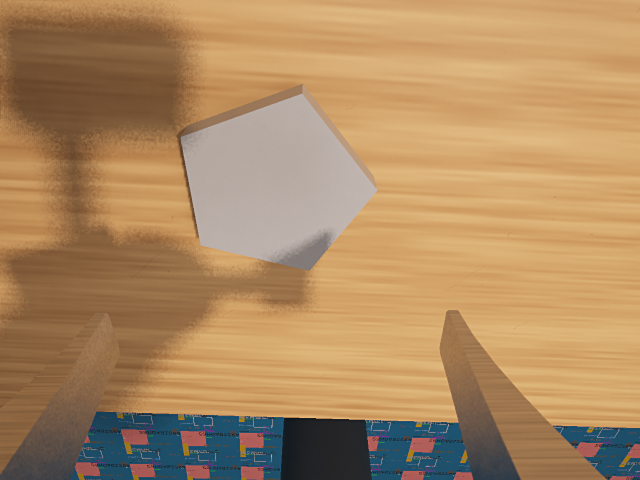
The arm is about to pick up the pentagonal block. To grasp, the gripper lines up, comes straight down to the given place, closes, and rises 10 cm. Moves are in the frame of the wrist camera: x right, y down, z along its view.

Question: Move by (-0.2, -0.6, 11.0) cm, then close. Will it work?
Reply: No

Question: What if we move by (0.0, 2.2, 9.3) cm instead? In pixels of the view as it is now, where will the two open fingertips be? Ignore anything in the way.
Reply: (198, 341) and (392, 340)

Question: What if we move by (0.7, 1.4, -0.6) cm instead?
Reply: (129, 388) and (472, 385)

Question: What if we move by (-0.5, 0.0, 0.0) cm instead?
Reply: (96, 331) and (425, 329)
